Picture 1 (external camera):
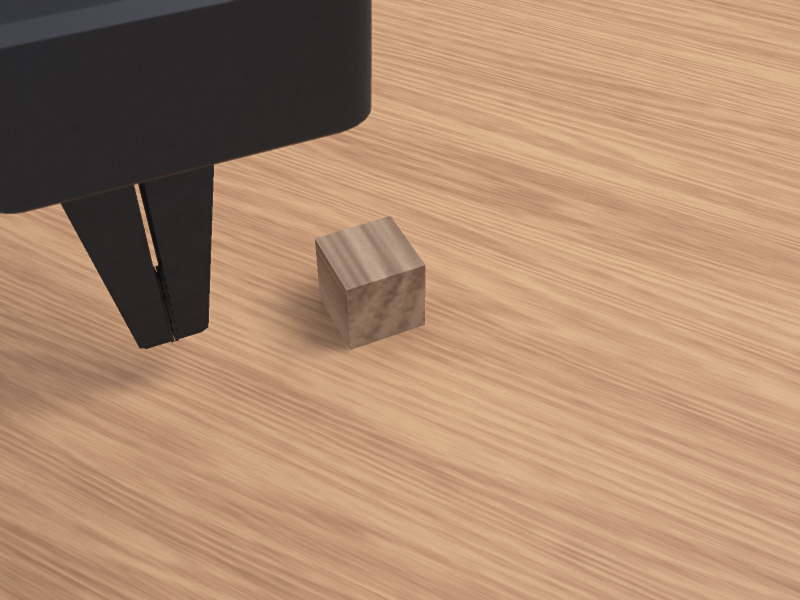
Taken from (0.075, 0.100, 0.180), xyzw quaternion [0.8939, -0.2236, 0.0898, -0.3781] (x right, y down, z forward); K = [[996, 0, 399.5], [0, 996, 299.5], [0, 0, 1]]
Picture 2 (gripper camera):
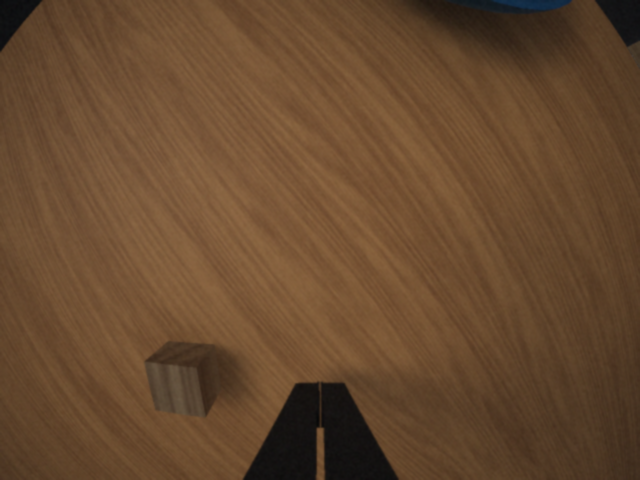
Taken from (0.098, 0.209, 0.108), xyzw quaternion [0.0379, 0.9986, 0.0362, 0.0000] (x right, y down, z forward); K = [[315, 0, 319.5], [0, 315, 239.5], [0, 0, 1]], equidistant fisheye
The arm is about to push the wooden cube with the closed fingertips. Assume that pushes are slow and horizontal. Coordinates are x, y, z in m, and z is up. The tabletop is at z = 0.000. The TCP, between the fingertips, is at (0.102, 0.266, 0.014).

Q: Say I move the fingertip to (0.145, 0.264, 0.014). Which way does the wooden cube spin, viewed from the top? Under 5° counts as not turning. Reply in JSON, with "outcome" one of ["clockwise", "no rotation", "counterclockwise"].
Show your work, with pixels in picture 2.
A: The push goes from (320, 387) to (198, 384).
In picture 2, it goes mostly left.
The center of mass is at (185, 377). Projected to the push's height, it's at (180, 382).
The push's line passes through the center of mass.
Pushing left, through the center of mass, slides it with almost no turn.
Answer: {"outcome": "no rotation"}
